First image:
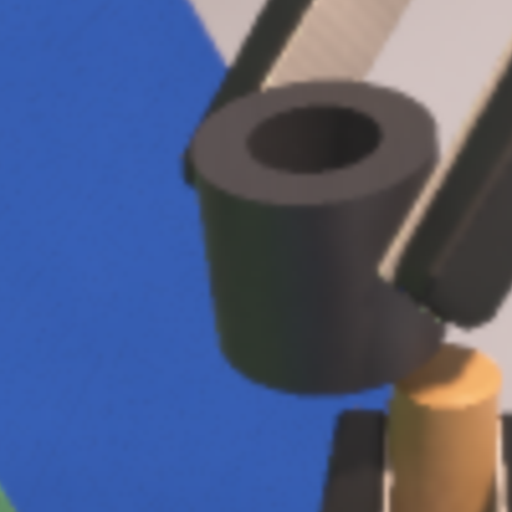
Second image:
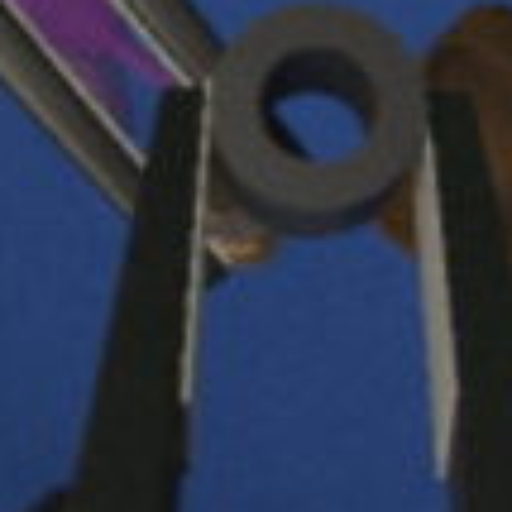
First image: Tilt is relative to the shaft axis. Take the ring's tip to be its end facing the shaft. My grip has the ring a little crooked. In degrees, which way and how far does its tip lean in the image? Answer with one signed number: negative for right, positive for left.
-5°

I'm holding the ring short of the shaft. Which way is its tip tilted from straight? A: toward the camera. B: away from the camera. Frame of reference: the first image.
B

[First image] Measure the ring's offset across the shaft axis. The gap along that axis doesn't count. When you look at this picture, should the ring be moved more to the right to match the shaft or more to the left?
right

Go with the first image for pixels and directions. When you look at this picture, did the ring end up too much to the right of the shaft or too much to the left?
left

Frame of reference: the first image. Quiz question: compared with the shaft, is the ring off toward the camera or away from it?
Away from it
